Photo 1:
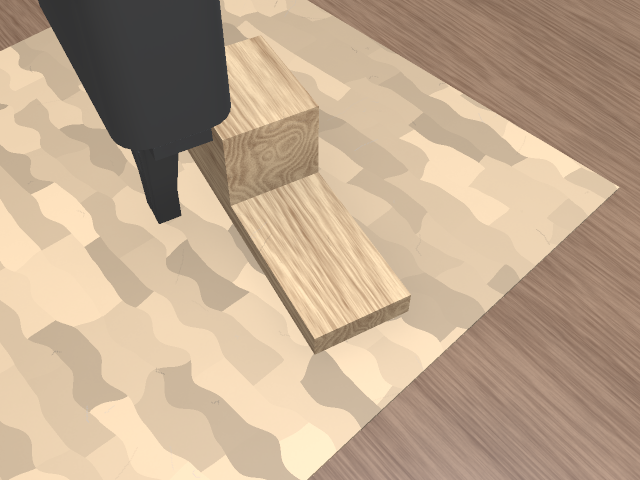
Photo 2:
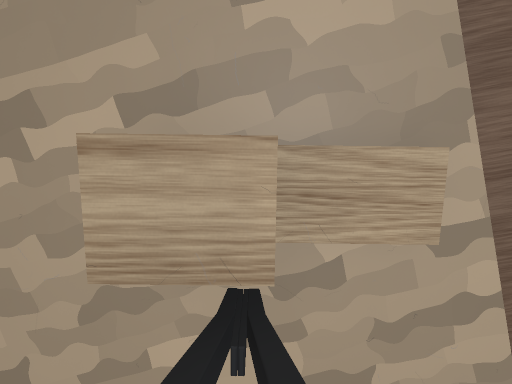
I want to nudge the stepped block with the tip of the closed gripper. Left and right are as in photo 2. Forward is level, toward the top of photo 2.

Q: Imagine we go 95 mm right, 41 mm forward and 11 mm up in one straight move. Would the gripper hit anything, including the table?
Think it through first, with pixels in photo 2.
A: Path of the gripper's tip: [243, 299] to [495, 212]
Height above the table: 12 mm to 23 mm
Nothing is in the way.
Answer: No
